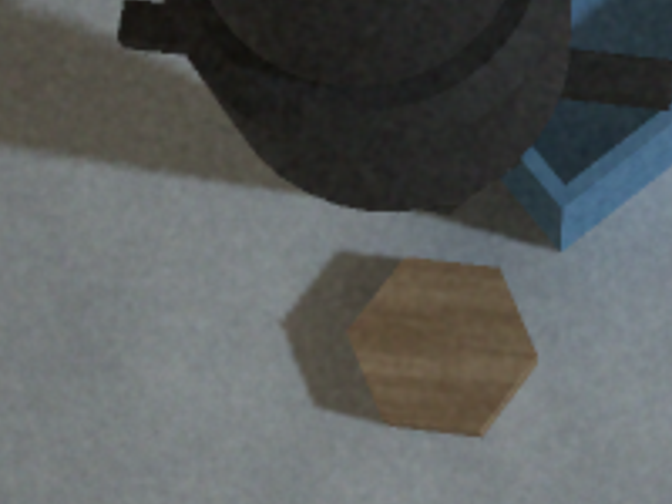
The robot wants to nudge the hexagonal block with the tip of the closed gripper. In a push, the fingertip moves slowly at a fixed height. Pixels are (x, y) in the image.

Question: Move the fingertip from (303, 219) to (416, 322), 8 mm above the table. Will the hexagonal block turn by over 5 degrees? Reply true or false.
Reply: false
